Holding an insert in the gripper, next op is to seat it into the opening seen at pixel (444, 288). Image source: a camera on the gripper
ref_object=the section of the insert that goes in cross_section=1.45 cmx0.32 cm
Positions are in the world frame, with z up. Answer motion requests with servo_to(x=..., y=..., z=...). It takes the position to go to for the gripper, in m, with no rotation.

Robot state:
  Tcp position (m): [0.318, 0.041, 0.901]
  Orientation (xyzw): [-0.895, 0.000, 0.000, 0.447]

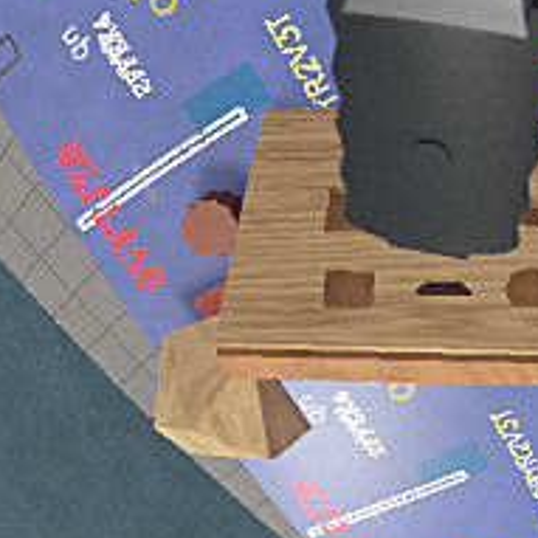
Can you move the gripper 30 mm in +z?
servo_to(x=0.318, y=0.041, z=0.931)
